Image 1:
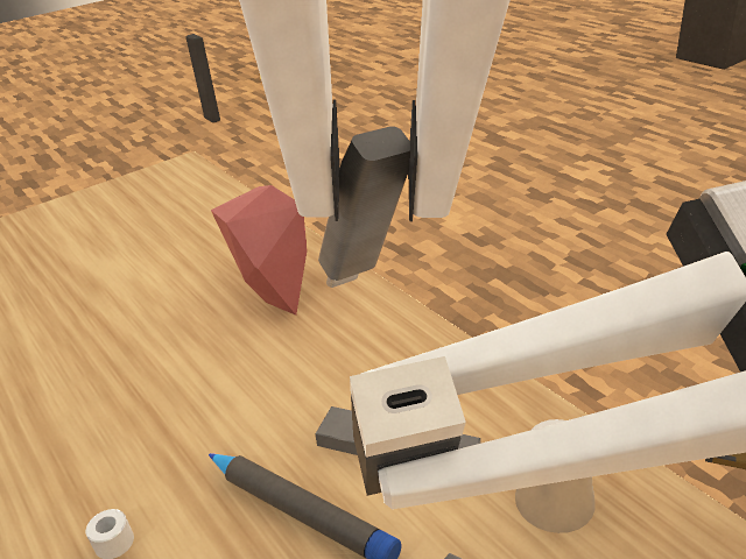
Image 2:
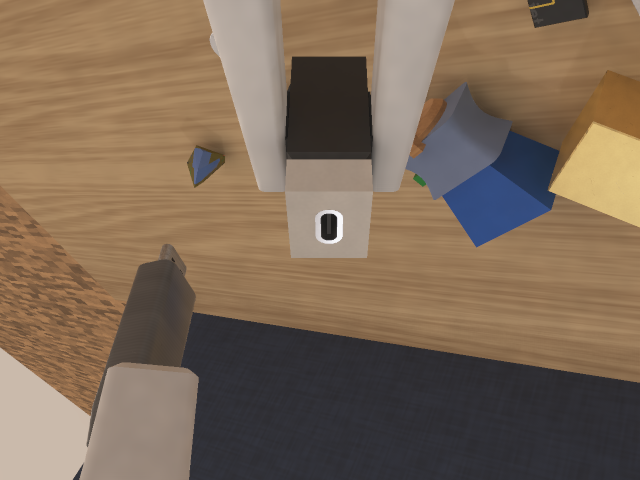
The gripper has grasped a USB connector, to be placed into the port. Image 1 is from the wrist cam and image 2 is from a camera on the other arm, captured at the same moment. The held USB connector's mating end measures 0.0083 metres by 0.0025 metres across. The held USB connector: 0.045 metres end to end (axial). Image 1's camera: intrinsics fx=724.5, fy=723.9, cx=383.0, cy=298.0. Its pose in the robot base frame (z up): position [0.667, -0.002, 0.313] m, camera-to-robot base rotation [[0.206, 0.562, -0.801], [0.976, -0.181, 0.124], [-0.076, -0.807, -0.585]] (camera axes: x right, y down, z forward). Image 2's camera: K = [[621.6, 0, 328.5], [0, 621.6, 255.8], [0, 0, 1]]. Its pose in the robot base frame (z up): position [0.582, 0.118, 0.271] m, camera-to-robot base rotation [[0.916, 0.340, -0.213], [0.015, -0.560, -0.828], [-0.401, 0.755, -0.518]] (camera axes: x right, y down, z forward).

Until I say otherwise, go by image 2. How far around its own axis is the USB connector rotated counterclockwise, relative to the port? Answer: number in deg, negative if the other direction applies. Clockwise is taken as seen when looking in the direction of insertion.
17

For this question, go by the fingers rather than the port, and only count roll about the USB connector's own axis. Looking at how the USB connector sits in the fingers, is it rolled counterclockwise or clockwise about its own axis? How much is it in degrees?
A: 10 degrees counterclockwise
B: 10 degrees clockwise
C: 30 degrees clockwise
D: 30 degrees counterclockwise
D

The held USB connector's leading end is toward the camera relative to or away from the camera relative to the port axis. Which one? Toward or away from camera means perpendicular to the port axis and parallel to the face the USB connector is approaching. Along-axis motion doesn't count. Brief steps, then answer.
Image 2: leading end at [174, 257], port at [329, 227]
Image 1: leading end at [342, 280], port at [406, 398]
Let g be the gap along the axis, d the offset away from image 2's camera, and s the offset to the right in image 2
s ≈ -30.5 mm
In image 2 it looks 6.2 mm out along the axis: 0.8 g + 0.59 d + 0.09 s = 6.2
In image 1 it looks -18.1 mm across the axis (right is positive): -0.98 d + 0.19 s = -18.1
Solving: g = 1.9 mm, d = 12.6 mm
So: away

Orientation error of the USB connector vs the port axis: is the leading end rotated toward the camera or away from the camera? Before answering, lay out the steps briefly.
If it were straight, the USB connector would be seen about 57° from end-on
It's seen about 46° from end-on
Its rear end leans 57 - 46 = 11° toward the camera, so its leading end points away from the camera
So: away
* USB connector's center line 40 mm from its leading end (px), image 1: [377, 161]
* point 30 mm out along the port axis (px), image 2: [329, 366]
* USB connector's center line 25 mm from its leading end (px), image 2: [148, 354]
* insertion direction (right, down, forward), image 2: [0.00, -0.83, 0.56]
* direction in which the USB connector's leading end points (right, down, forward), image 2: [0.01, -0.69, 0.72]
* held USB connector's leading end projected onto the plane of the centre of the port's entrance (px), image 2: [176, 249]
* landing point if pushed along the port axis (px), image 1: [342, 284]

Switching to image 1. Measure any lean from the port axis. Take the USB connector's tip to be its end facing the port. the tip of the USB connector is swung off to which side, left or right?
left

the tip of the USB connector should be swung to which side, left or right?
right
